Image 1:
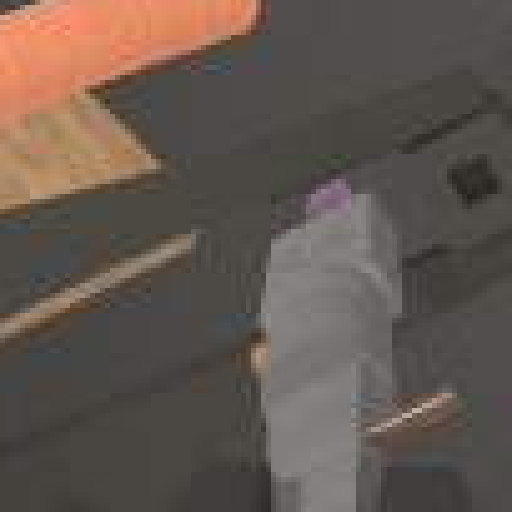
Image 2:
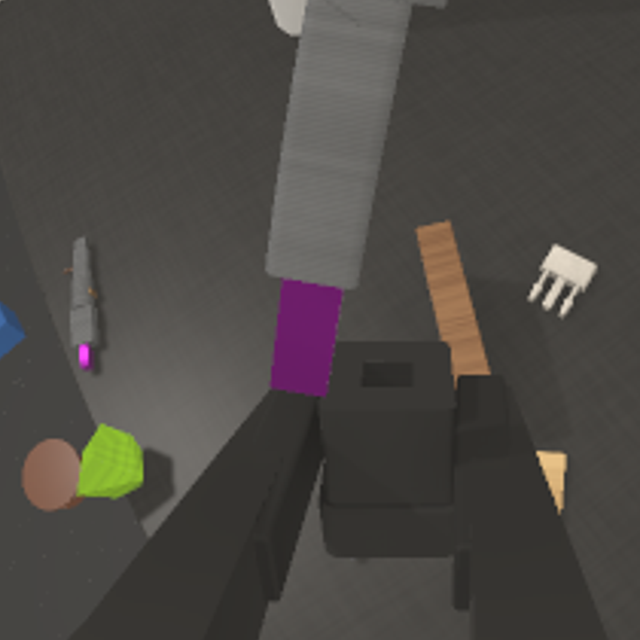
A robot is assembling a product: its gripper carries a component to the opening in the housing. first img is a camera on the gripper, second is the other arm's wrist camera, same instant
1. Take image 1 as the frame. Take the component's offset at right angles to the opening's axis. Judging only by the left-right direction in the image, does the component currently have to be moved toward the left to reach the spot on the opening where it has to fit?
No
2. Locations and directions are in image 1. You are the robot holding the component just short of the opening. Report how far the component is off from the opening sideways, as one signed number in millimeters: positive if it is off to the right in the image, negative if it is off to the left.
-22.1 mm
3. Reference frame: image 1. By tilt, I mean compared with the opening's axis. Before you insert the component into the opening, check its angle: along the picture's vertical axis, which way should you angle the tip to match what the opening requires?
Down
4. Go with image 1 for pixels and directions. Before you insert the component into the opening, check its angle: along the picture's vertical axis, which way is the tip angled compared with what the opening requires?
Up
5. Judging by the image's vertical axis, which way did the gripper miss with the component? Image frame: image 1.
Down
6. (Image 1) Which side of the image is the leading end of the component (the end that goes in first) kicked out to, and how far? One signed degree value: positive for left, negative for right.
5.8°
